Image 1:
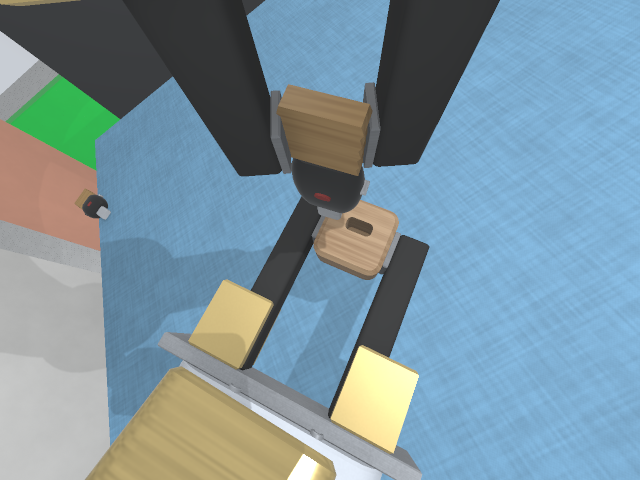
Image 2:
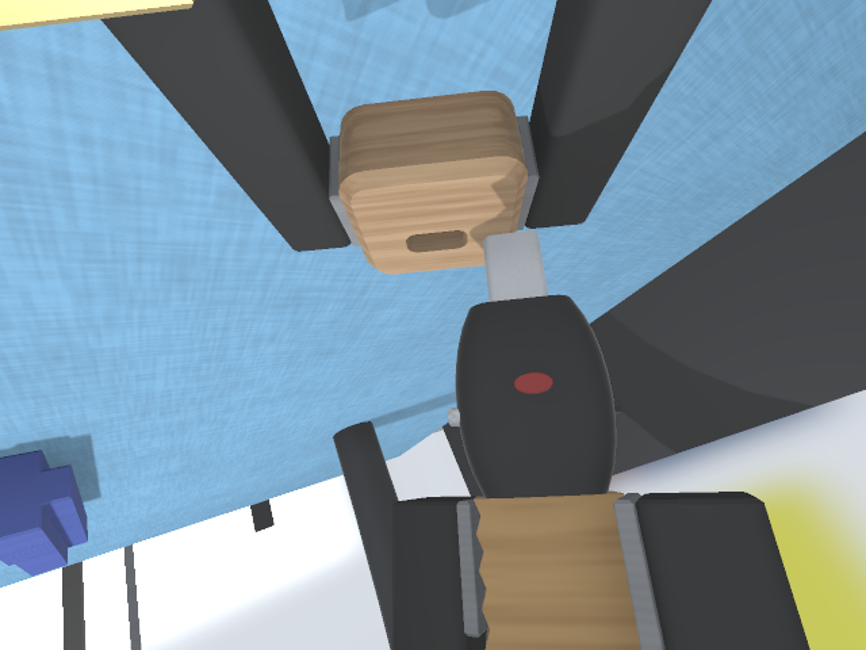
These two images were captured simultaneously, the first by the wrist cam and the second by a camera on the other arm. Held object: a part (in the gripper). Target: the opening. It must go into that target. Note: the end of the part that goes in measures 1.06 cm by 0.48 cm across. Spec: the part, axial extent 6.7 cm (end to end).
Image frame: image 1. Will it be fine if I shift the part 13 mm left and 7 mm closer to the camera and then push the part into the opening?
No. That move goes the wrong way. Twist the part 5.1° clockwise, as seen from its back end. Shift the part 13 mm right and 7 mm closer to the camera. Then slide it straight in.
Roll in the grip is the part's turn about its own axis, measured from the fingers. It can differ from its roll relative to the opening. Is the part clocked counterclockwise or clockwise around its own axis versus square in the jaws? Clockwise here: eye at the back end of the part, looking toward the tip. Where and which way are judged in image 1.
clockwise
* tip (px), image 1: (330, 212)
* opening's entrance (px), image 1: (359, 226)
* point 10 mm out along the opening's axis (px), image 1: (360, 219)
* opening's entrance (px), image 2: (437, 241)
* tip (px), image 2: (510, 239)
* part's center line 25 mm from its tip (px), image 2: (526, 362)
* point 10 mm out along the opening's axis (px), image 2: (441, 286)
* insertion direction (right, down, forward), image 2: [-0.07, -0.92, 0.37]
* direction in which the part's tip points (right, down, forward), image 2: [-0.05, -0.93, 0.35]
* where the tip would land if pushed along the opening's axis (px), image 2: (509, 236)
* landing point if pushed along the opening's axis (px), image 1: (330, 213)
